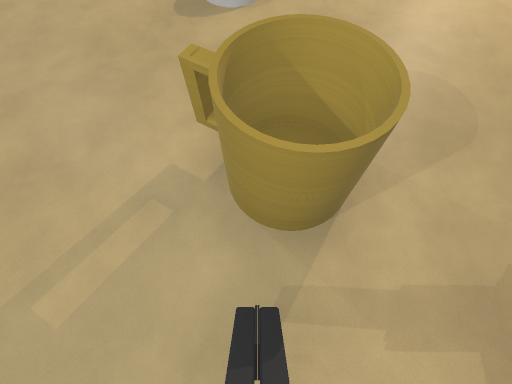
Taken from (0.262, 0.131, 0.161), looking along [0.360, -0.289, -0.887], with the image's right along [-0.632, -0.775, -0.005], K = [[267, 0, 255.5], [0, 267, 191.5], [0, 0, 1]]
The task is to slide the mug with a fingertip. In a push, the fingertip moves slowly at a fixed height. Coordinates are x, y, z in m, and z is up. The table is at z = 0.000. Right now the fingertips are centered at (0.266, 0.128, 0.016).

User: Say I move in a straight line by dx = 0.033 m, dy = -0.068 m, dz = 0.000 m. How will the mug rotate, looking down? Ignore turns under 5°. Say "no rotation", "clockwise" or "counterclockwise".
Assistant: counterclockwise

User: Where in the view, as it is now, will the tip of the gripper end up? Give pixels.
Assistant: (309, 196)

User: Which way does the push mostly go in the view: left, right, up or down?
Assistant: up

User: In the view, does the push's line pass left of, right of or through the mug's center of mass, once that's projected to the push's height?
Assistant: Right of it
